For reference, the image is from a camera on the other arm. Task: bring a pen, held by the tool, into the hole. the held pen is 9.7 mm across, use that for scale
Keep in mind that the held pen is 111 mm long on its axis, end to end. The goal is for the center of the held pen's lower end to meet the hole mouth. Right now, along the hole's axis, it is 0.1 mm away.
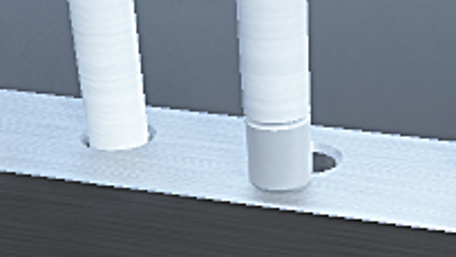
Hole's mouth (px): x=303, y=157
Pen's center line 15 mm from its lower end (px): x=275, y=83
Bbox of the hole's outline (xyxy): [270, 144, 336, 171]
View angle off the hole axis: 66.9°
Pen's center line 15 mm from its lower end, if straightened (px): x=275, y=83
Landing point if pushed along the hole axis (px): x=280, y=183

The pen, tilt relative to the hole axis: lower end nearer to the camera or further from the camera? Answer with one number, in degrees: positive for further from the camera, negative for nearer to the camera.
0.0

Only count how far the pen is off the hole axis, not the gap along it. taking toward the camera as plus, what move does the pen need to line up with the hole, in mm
-9 mm

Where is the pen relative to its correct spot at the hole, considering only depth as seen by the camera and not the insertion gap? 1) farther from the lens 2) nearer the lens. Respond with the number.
2
